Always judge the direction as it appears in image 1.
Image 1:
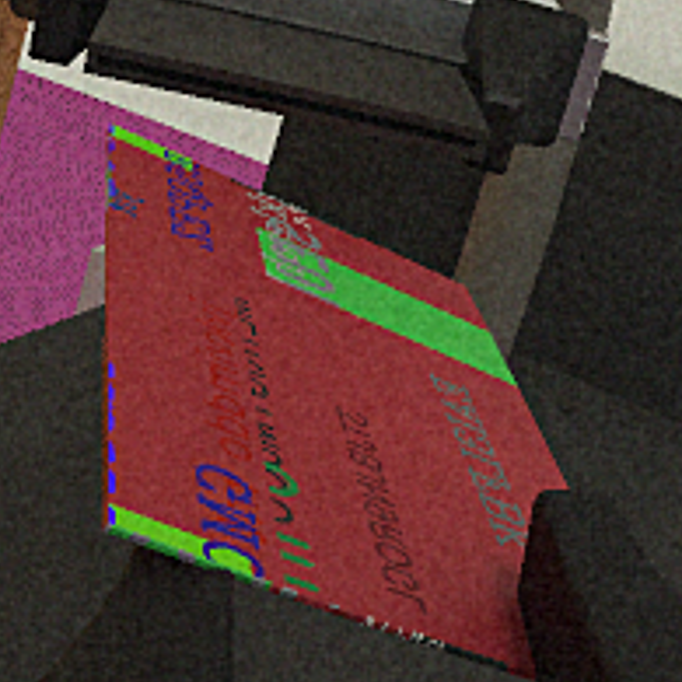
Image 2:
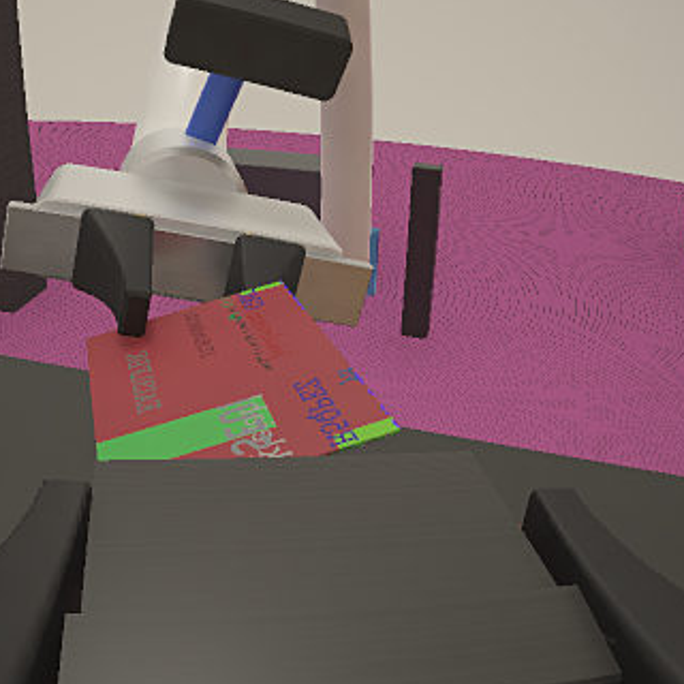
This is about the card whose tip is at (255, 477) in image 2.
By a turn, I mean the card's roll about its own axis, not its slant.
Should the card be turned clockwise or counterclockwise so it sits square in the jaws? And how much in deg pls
25° counterclockwise
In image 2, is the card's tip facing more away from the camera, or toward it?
toward
